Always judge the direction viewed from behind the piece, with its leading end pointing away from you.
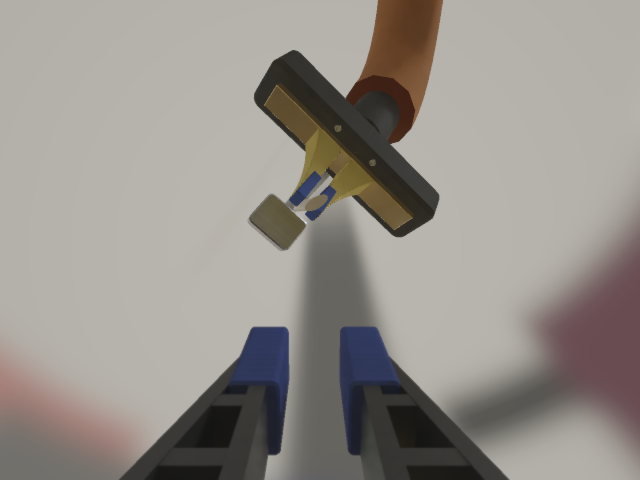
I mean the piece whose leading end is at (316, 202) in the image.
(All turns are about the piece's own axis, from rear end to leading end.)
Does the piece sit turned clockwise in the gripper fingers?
no
